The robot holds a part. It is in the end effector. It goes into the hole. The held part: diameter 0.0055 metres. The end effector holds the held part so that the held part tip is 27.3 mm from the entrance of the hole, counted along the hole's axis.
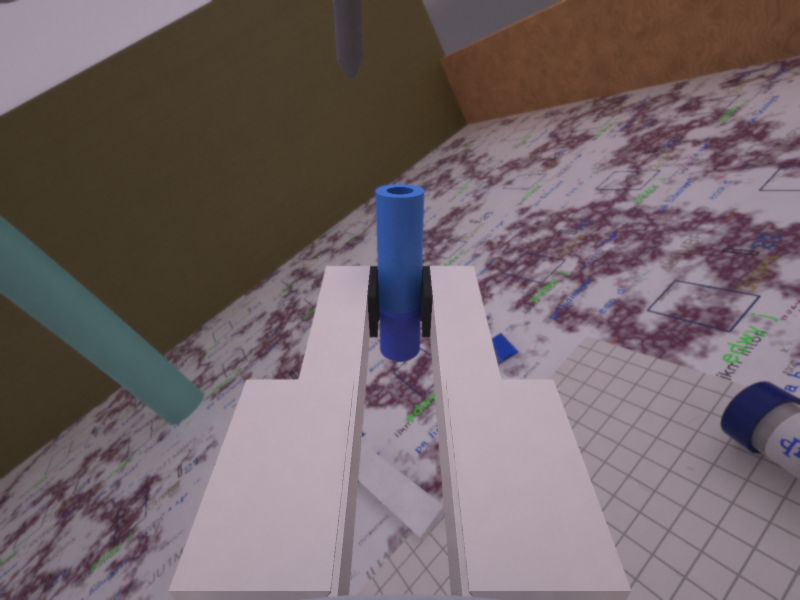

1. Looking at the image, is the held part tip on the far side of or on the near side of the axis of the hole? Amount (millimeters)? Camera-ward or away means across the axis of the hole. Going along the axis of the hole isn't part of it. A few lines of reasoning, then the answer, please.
Tip at (351, 77), hole at (400, 190)
Gap along the axis ≈ 27.3 mm
Pushed straight in, it lands at (357, 205)
Its miss has a component of 13.9 px to the near side
Scale that way ≈ 1.13 px/mm
Offset = 13.9 / 1.13 = 12.3 mm
Final answer: 12.3 mm to the near side
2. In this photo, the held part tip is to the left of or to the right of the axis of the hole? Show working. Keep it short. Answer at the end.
Tip at (351, 77), hole at (400, 190)
Gap along the axis ≈ 27.3 mm
Pushed straight in, it lands at (357, 205)
Its miss has a component of 42.4 px left
Scale that way ≈ 3.9 px/mm
Offset = 42.4 / 3.9 = 10.9 mm
Final answer: Left
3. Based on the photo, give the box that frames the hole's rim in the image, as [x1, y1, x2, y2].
[386, 186, 413, 194]
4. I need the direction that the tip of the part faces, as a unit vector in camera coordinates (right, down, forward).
[0.00, 0.87, 0.50]
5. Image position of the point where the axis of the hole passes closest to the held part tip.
(400, 75)
